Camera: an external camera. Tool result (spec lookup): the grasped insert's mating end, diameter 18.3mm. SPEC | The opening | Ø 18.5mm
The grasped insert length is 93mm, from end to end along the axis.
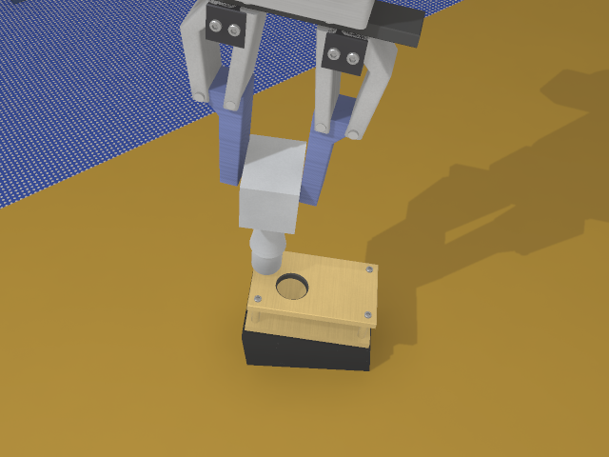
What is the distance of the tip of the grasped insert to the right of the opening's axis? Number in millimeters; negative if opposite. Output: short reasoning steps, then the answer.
Tip at (266, 263), opening at (292, 286)
Gap along the axis ≈ 3.5 mm
Pushed straight in, it lands at (265, 266)
Its miss has a component of 29.0 px to the left
Scale that way ≈ 1.64 px/mm
Offset = 29.0 / 1.64 = 17.7 mm
Answer: -17.7
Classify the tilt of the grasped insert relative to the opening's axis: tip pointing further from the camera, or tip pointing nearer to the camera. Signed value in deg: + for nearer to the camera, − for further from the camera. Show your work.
Tip at (266, 263)
50 mm back along its center line: (270, 214)
If it were straight, that would be at (273, 207)
The difference has a component of 7.1 px nearer to the camera
At about 1.32 px/mm, that's 7.1 / 1.32 = 5.4 mm
Its back end leans asin(5.4 / 50) = 6° that way, so its tip points further from the camera
Answer: -6
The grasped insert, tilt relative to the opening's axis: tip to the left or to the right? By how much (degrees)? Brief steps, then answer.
Tip at (266, 263)
50 mm back along its center line: (270, 214)
If it were straight, that would be at (273, 207)
The difference has a component of 2.2 px to the left
At about 1.8 px/mm, that's 2.2 / 1.8 = 1.2 mm
Its back end leans asin(1.2 / 50) = 1° that way, so its tip points to the right
Answer: 1° right
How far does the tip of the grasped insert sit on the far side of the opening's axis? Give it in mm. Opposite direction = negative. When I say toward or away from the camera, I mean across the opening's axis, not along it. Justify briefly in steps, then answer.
Tip at (266, 263), opening at (292, 286)
Gap along the axis ≈ 3.5 mm
Pushed straight in, it lands at (265, 266)
Its miss has a component of 15.4 px further from the camera
Scale that way ≈ 1.3 px/mm
Offset = 15.4 / 1.3 = 11.8 mm
Answer: +11.8
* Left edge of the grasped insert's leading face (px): (252, 261)
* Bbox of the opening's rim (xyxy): [276, 274, 307, 298]
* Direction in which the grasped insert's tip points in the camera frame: [-0.09, 0.58, 0.81]
